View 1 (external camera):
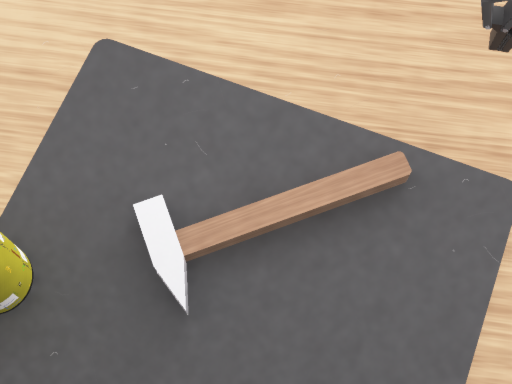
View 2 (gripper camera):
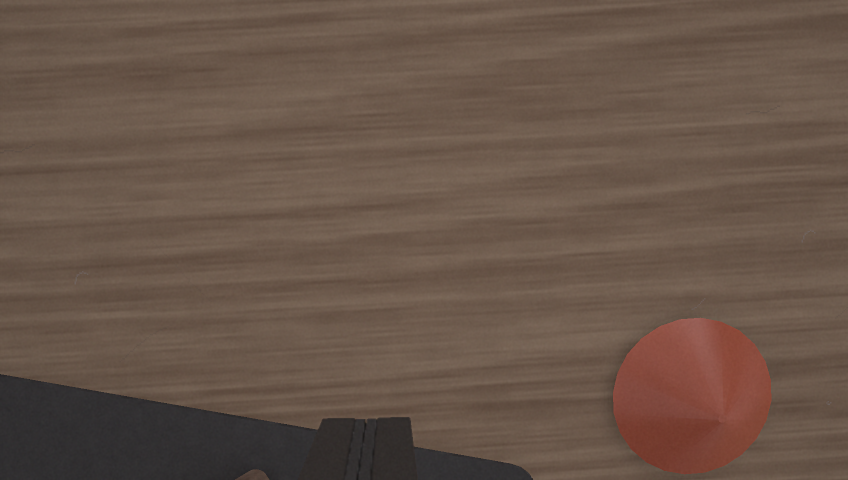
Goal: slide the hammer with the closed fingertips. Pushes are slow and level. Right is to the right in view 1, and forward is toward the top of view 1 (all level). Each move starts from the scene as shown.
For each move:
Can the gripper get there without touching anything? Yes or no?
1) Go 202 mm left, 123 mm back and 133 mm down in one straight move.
No
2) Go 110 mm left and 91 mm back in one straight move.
Yes
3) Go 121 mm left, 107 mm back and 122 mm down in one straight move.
No
